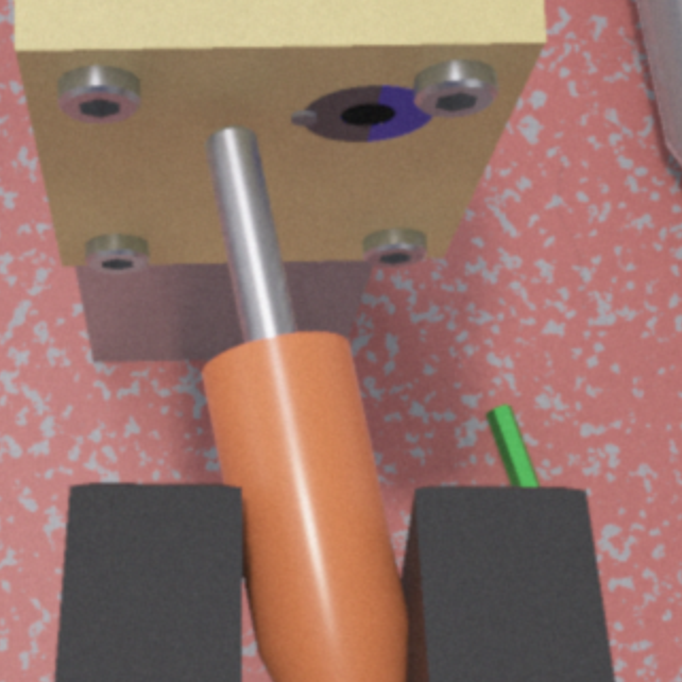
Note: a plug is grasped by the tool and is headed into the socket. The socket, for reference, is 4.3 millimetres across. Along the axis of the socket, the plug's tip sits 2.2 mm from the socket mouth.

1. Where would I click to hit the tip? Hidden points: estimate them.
(228, 133)
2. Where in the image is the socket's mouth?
(368, 114)
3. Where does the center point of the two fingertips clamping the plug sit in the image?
(322, 538)
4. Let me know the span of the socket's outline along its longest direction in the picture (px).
56 px
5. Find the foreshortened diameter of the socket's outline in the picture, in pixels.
23 px
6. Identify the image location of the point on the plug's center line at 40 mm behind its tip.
(336, 653)
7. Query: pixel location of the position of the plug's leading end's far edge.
(229, 141)
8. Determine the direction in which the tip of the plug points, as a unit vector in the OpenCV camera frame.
[-0.19, -0.97, 0.17]
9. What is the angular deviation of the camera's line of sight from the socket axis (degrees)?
66°
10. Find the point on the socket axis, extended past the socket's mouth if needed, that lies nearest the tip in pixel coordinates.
(369, 141)
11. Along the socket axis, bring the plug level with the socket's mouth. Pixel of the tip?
(227, 106)
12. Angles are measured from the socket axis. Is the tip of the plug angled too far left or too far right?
Too far left
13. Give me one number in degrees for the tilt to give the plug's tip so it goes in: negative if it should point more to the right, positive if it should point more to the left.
-9°
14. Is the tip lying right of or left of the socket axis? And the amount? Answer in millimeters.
Left, 11 mm
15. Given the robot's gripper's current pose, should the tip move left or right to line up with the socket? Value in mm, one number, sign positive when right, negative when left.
11
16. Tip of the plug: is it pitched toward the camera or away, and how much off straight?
Away, 2°
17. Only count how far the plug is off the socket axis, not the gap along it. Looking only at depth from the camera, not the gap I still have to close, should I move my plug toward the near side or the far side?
Toward the far side.
